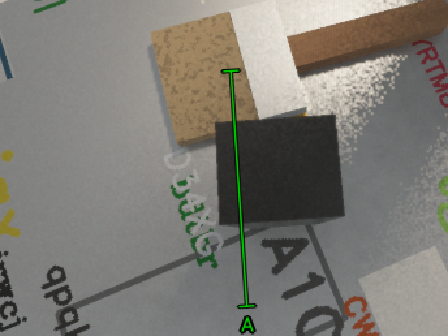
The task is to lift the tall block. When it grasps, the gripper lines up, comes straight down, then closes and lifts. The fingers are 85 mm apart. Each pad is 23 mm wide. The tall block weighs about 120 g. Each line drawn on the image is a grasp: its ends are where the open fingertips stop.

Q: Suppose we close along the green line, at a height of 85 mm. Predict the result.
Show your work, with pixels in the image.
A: Open fingertips: [230, 70] and [246, 306]
Way in: clear.
The fingers overlap it by 35 mm from their tips.
Width at the pads: 29 mm
Once gripped, the pads press on it head-on.
Weight: about 120 g
Center of mass: [281, 187], 14 mm horizontally from the middle of where it's gripped
The pads can hold that.
Answer: It's held firmly, and lifts cleanly.
